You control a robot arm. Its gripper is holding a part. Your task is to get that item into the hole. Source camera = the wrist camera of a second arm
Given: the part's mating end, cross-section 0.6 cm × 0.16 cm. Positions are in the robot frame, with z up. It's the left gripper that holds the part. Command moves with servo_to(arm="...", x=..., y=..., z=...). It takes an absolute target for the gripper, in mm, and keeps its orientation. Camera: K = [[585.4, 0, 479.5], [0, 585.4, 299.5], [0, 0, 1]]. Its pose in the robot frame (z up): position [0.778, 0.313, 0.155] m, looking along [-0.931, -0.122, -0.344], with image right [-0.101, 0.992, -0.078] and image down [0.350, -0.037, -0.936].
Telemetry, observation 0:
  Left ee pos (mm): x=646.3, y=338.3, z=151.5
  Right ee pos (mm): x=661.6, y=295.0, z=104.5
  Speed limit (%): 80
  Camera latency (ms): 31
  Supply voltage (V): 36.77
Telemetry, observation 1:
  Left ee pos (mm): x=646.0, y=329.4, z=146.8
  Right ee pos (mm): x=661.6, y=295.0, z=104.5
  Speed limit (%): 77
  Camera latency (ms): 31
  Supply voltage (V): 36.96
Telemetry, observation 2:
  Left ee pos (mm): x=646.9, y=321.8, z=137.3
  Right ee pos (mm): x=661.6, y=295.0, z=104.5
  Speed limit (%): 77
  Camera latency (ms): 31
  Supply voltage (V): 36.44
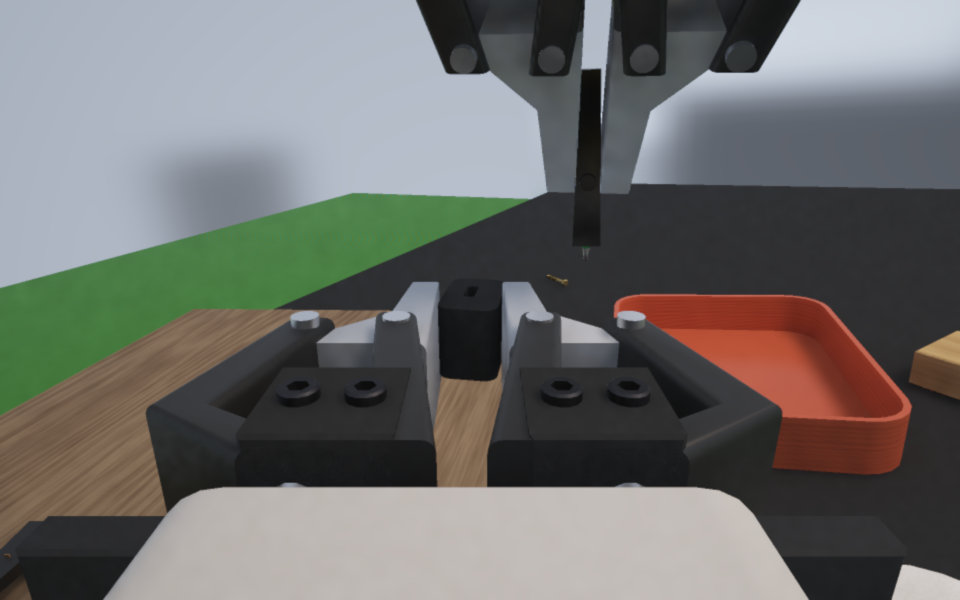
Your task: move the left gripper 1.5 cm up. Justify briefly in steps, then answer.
Now at x=646.9, y=321.8, z=137.3
Move by x=0.0, y=0.0, z=15.0
x: 646.9 + 0.0 = 646.9
y: 321.8 + 0.0 = 321.8
z: 137.3 + 15.0 = 152.3
Answer: servo_to(arm="left", x=646.9, y=321.8, z=152.3)
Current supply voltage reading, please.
36.44 V
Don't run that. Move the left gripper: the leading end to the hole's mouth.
servo_to(arm="left", x=659.6, y=296.4, z=135.1)
